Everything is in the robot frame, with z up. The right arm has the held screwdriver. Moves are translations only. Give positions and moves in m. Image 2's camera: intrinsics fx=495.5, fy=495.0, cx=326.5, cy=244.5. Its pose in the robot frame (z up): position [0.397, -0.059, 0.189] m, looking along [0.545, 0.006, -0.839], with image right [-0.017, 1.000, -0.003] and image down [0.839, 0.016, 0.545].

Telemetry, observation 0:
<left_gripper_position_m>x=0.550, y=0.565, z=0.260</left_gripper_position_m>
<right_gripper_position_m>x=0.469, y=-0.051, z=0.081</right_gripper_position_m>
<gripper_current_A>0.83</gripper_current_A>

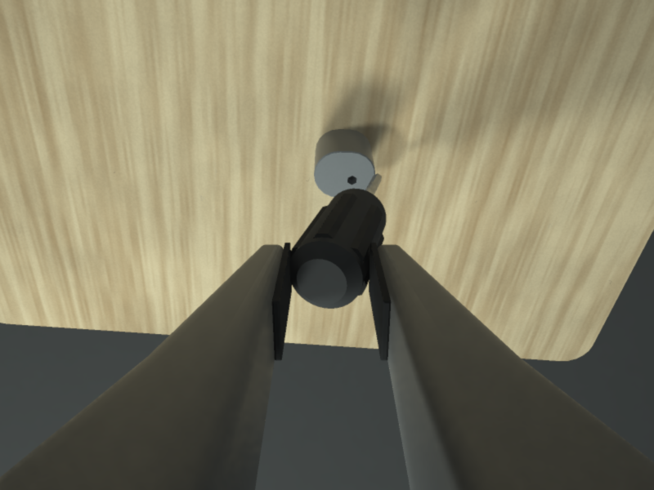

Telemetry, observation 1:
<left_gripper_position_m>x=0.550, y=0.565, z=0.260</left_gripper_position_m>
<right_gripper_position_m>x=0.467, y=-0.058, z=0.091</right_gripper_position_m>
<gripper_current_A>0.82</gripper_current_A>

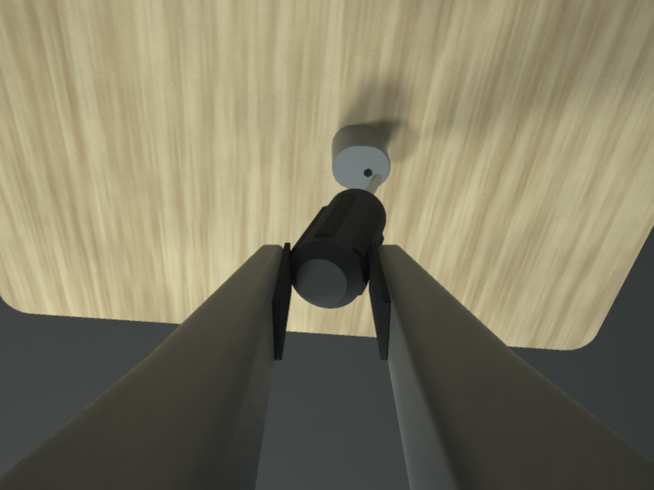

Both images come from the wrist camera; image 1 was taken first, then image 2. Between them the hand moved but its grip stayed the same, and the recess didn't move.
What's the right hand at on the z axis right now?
0.091

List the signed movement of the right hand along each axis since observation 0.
x=-0.002, y=-0.007, z=0.010
